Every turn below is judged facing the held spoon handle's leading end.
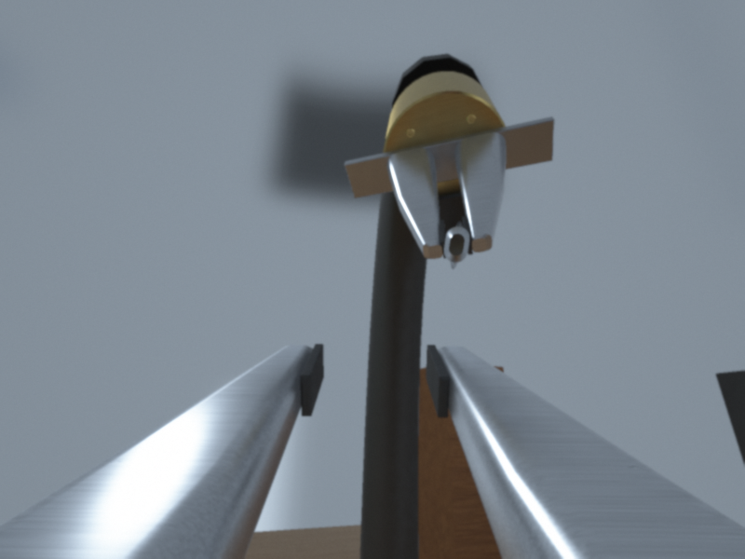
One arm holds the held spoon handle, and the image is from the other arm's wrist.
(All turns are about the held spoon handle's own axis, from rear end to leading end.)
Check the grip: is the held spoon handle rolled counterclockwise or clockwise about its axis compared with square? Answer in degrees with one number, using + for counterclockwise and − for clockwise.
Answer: -16.1
